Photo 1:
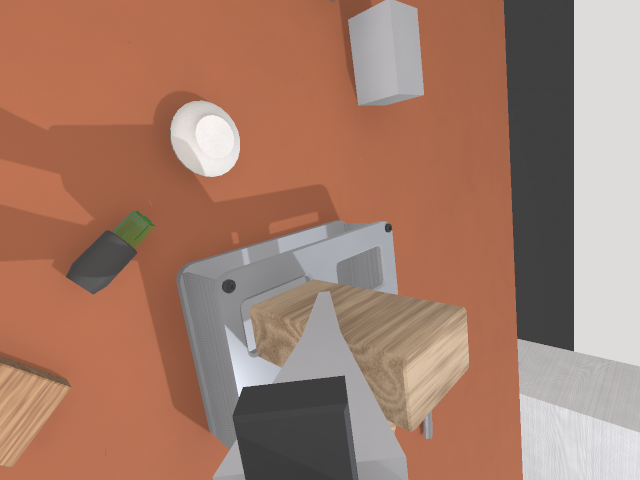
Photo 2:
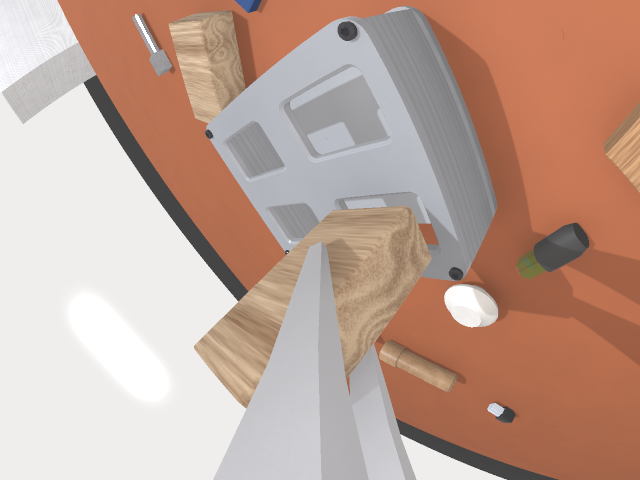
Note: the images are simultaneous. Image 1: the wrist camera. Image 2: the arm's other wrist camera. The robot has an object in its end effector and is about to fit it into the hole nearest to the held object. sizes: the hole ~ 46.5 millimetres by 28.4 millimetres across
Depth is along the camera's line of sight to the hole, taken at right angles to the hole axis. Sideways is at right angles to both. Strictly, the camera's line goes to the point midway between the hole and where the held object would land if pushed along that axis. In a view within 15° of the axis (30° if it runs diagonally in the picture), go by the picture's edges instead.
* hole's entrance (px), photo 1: (283, 312)
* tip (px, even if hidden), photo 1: (288, 315)
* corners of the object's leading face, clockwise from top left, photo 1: (249, 307), (315, 279), (321, 321), (258, 356)
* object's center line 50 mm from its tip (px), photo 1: (364, 339)
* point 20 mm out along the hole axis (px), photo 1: (308, 320)
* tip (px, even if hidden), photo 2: (379, 233)
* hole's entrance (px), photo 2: (384, 225)
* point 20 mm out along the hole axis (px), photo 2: (358, 255)
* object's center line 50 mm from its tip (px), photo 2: (302, 321)
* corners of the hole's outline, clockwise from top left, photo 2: (334, 201), (416, 194), (440, 253), (360, 247)
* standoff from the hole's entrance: 5.4 mm
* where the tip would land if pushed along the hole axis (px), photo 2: (385, 225)
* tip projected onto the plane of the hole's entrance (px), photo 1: (282, 313)
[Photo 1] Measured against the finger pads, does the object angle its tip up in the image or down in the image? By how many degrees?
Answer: 0°
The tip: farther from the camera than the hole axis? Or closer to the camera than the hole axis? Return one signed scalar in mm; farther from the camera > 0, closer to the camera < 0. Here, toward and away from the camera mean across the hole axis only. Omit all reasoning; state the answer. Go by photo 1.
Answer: -0.6
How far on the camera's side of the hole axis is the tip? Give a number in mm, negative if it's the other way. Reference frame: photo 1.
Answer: 0.6
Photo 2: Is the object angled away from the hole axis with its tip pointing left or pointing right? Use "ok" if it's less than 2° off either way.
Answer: ok
